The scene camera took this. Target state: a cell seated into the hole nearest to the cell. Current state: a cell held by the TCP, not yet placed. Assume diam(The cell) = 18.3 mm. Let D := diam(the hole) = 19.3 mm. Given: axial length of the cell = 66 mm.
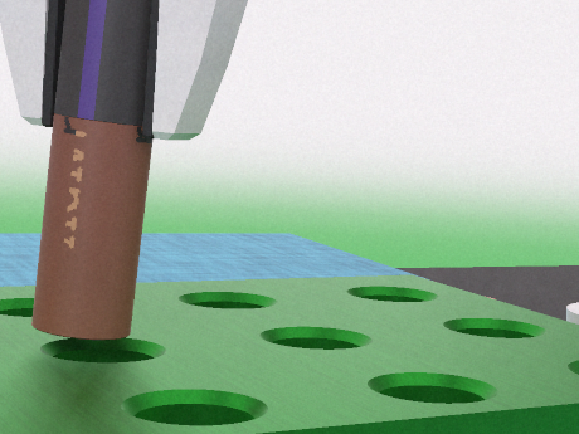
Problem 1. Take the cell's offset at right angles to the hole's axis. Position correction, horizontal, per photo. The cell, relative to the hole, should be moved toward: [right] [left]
Right
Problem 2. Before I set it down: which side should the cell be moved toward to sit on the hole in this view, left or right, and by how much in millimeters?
Right, 4 millimeters
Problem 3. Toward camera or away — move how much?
2 mm toward the camera.
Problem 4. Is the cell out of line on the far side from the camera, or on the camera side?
On the far side from the camera, 2 mm.
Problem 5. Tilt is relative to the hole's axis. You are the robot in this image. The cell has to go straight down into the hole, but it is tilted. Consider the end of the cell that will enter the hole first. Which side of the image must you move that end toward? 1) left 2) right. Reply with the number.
2
